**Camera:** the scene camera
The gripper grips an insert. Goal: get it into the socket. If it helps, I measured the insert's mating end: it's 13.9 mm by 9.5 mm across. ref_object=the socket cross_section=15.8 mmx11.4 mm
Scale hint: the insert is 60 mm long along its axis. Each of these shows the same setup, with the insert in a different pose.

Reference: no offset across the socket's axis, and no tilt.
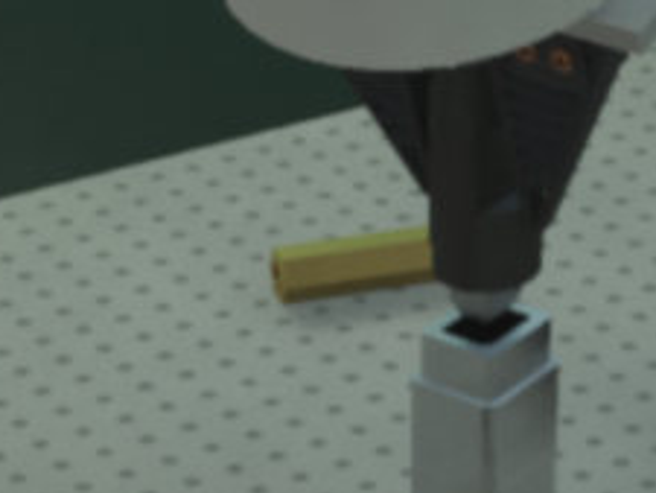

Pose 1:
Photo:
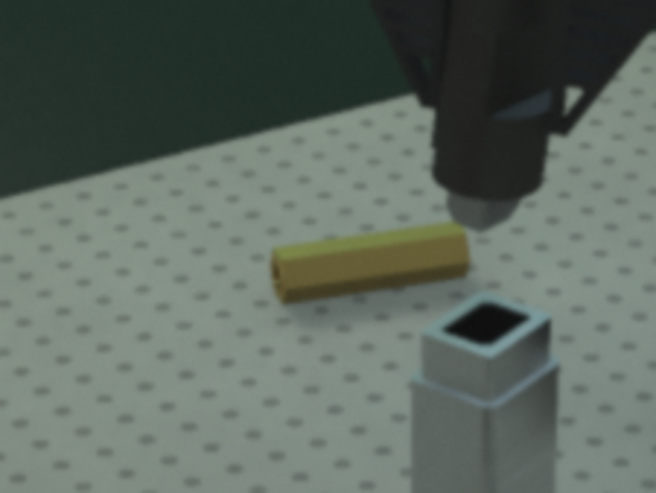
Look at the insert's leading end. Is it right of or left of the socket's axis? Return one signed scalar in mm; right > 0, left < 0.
-1.4
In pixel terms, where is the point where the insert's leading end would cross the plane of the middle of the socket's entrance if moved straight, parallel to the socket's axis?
[479, 328]

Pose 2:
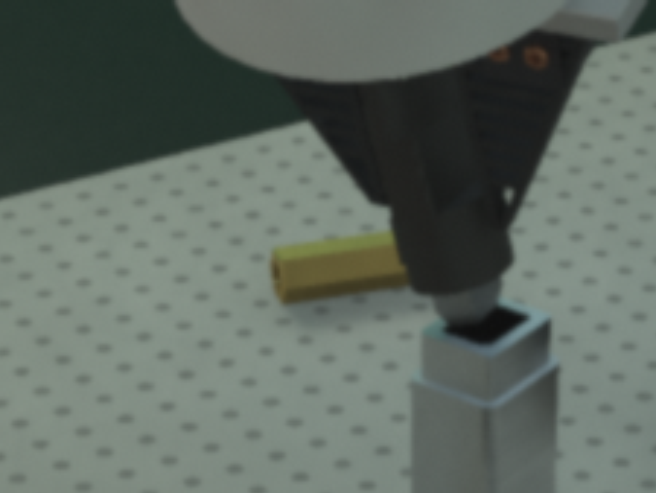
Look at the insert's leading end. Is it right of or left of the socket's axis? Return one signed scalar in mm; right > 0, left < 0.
-2.8
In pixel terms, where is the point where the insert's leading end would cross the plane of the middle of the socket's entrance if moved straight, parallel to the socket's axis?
[473, 318]

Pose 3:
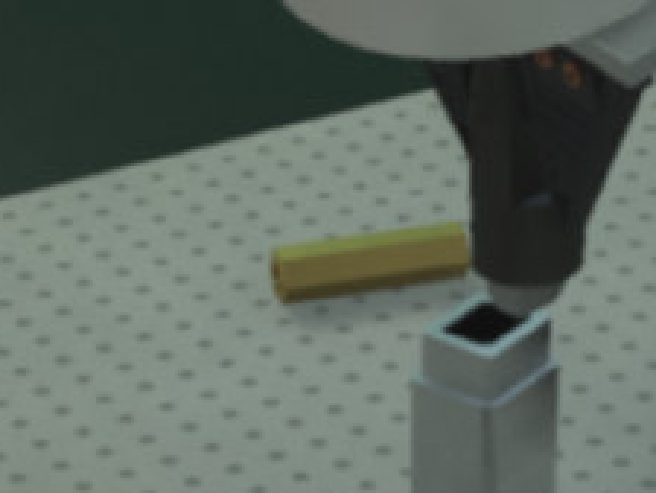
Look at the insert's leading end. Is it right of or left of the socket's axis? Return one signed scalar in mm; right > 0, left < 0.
7.9
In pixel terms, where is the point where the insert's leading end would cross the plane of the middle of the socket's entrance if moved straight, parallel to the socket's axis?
[524, 350]

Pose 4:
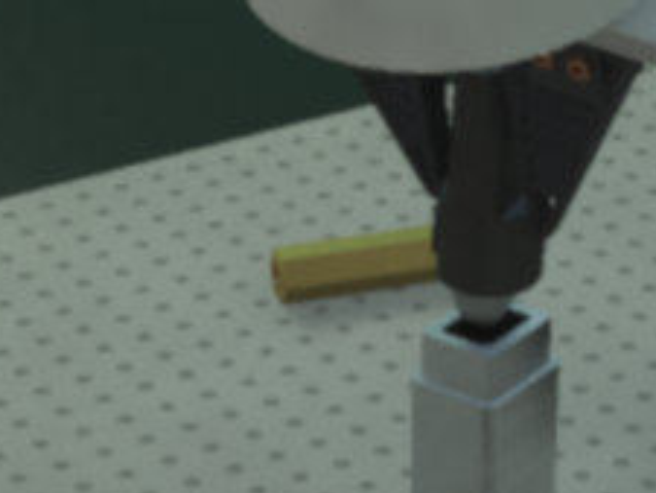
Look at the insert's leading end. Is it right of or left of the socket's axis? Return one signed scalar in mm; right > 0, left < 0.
0.0
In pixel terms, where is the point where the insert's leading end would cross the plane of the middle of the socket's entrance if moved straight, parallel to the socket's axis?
[486, 323]

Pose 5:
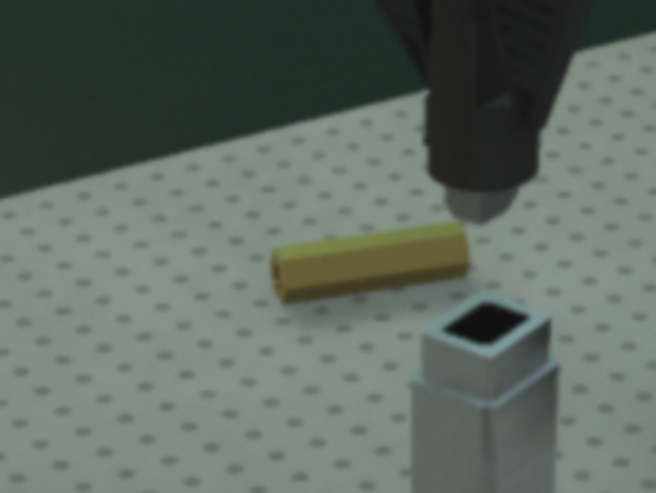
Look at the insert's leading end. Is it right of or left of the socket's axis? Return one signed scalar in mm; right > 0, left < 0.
-1.6
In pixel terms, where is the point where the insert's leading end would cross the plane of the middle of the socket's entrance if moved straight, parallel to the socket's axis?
[478, 328]

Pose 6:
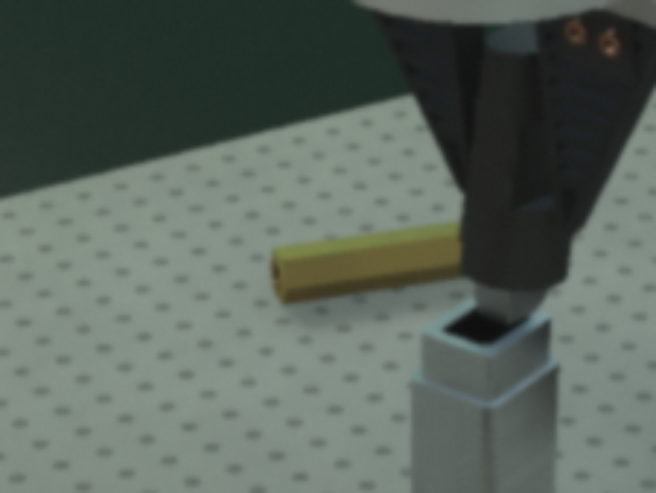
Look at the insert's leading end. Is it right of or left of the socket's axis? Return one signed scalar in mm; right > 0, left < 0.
4.5
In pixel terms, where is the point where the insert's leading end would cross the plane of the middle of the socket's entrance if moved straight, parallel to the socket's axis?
[508, 322]
